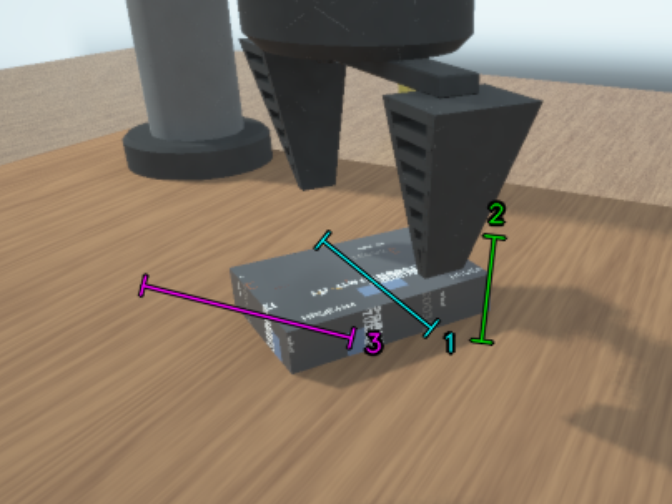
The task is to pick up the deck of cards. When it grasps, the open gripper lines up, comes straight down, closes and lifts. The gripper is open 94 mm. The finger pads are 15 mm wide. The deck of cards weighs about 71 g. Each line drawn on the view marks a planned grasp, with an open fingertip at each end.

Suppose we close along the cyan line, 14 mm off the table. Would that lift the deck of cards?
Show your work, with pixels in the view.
Open fingertips: (322, 240) and (431, 328)
Way in: clear.
The fingers overlap it by 4 mm from their tips.
Width at the pads: 60 mm
Once gripped, the pads press on it head-on.
Weight: about 71 g
Center of mass: (361, 289), 3 mm horizontally from the middle of where it's gripped
The pads can hold that.
Answer: Yes.
